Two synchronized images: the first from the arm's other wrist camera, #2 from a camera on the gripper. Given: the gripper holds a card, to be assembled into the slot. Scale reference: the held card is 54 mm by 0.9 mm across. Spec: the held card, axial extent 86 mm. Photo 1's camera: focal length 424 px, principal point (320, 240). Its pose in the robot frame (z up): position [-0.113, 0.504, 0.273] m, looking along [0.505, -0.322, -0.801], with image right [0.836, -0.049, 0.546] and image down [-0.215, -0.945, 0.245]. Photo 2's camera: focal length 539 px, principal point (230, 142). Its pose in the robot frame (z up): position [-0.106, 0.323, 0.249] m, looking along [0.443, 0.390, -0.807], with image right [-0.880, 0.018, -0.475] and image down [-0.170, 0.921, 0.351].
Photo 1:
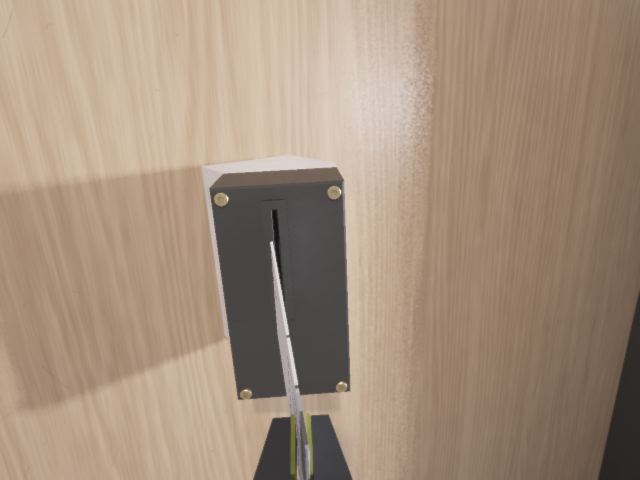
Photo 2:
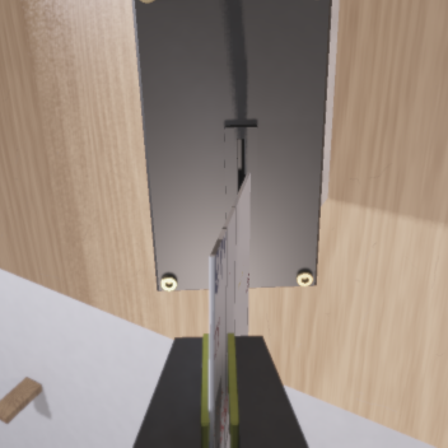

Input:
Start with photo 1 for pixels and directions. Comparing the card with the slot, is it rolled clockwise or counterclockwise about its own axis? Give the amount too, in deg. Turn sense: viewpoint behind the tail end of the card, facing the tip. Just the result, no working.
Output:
1 degree clockwise
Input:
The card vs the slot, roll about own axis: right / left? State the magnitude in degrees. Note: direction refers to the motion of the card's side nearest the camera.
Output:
1 degree right
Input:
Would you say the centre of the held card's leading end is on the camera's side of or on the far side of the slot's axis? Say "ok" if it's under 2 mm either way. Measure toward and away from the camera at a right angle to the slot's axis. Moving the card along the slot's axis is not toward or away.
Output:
ok
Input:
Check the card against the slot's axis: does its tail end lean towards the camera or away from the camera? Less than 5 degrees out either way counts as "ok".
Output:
Away
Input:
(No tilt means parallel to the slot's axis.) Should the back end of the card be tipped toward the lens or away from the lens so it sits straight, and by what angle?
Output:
Toward the lens, 16°
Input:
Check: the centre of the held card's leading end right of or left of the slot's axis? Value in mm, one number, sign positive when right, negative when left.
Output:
-0.3
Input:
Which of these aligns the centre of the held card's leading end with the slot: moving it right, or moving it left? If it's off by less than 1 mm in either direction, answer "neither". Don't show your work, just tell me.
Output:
neither
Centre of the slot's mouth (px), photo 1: (278, 263)
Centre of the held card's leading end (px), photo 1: (275, 291)
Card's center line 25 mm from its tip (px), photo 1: (282, 334)
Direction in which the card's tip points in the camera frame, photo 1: [-0.19, -0.57, 0.80]
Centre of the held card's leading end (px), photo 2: (248, 255)
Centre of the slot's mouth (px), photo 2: (242, 208)
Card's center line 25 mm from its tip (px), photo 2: (241, 283)
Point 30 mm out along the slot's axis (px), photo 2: (246, 254)
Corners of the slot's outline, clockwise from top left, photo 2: (237, 139), (245, 139), (246, 269), (239, 269)
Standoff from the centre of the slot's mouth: 31.5 mm
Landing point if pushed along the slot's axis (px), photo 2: (243, 206)
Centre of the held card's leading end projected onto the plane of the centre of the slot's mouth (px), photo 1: (278, 264)
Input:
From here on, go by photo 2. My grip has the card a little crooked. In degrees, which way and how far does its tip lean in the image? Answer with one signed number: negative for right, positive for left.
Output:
-6°
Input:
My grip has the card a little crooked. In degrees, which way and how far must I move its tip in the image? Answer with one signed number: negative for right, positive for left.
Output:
6°
